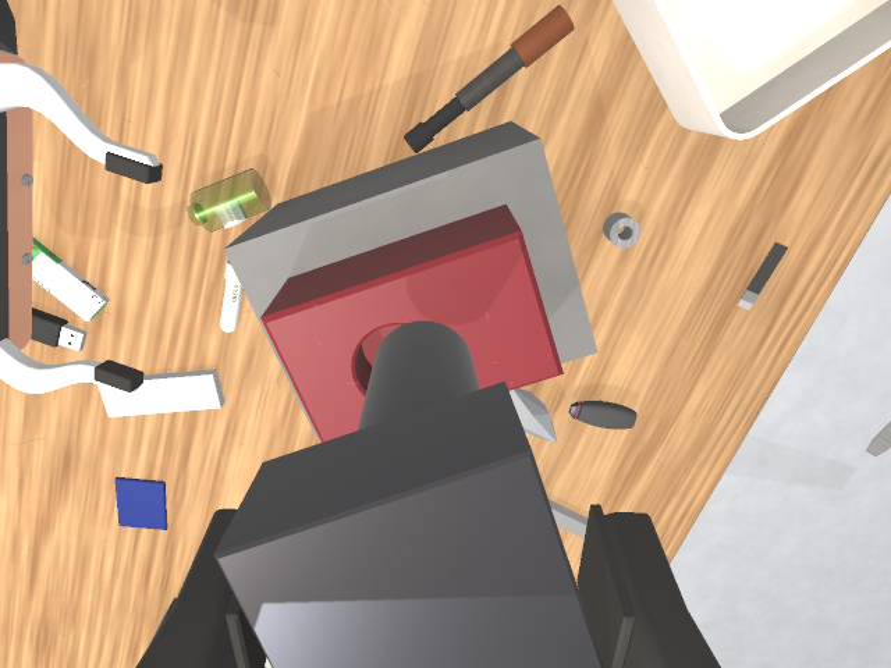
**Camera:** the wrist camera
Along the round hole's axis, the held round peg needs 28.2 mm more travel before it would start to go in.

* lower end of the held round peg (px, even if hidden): (423, 366)
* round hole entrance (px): (400, 368)
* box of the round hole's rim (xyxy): [354, 326, 445, 408]
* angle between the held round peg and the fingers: 14 deg
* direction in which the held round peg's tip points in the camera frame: [-0.04, -0.26, 0.96]
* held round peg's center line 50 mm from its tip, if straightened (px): (420, 465)
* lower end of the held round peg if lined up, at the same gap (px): (396, 408)
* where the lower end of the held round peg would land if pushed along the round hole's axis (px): (424, 330)
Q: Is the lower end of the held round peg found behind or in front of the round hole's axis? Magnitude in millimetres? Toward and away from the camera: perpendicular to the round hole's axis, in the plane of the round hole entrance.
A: in front, 14.8 mm
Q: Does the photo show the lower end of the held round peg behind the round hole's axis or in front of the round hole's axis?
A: in front
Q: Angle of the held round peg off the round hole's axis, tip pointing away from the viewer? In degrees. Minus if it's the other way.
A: +8
